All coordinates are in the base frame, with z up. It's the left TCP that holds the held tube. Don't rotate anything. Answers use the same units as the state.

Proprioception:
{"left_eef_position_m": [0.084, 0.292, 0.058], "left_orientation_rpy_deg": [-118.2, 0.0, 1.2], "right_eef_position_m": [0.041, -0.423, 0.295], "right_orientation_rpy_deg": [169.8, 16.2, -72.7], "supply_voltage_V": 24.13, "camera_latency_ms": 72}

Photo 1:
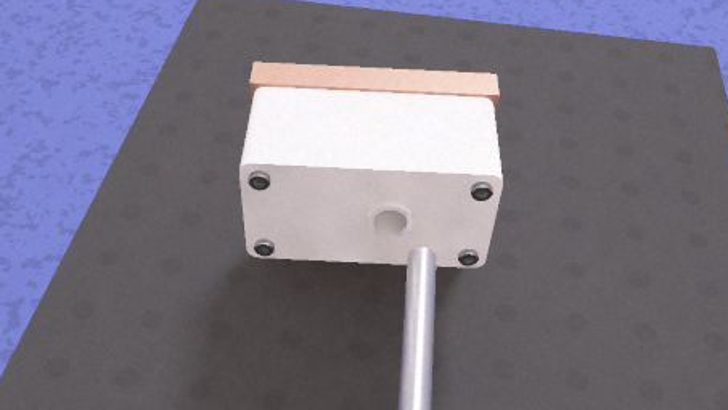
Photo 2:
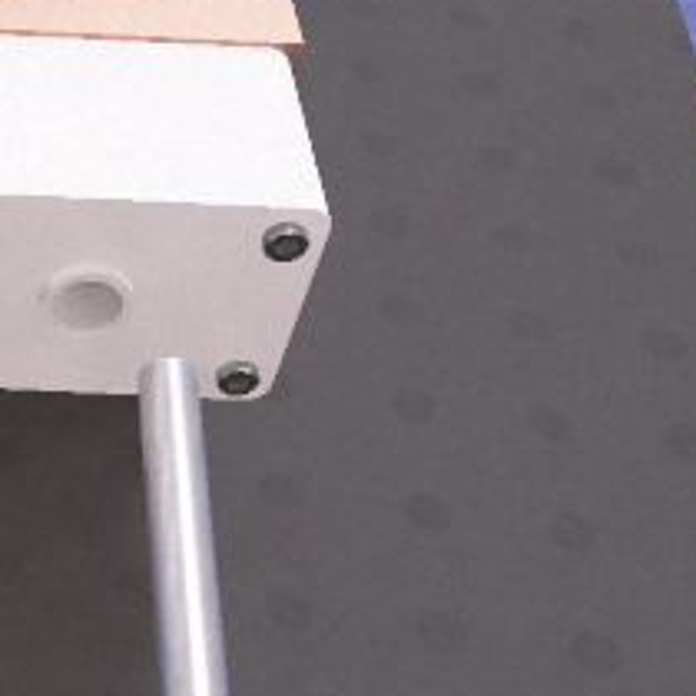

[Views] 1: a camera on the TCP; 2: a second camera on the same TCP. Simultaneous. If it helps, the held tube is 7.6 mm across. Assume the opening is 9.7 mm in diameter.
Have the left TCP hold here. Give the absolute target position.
[0.084, 0.292, 0.058]
